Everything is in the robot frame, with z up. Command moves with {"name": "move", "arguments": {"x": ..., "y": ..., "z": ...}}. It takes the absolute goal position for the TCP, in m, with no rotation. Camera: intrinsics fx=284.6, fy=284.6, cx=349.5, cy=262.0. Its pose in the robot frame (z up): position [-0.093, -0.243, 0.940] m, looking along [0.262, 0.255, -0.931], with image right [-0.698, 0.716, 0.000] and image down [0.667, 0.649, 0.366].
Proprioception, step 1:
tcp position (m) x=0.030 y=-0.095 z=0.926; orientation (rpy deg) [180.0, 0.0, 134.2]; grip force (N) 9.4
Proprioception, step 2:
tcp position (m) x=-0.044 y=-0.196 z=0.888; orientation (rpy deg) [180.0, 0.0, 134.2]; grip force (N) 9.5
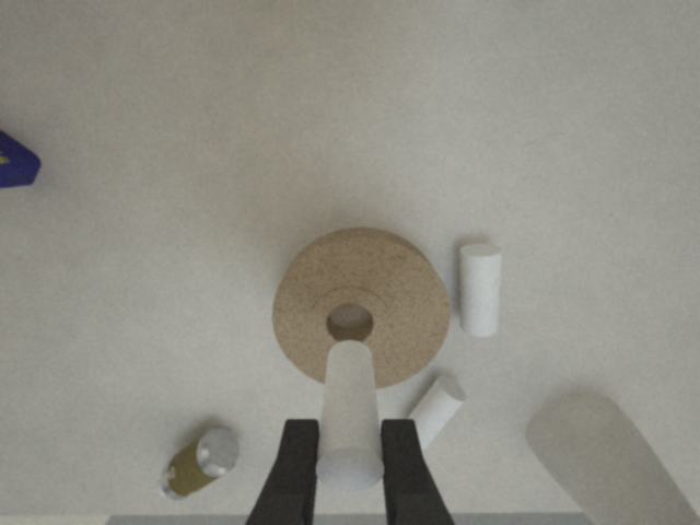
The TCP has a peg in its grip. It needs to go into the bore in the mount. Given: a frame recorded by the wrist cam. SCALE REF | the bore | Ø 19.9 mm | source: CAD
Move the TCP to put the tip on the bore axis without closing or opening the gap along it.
{"name": "move", "arguments": {"x": -0.044, "y": -0.196, "z": 0.888}}

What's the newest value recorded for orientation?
[180.0, 0.0, 134.2]

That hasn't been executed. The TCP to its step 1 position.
{"name": "move", "arguments": {"x": 0.030, "y": -0.095, "z": 0.926}}
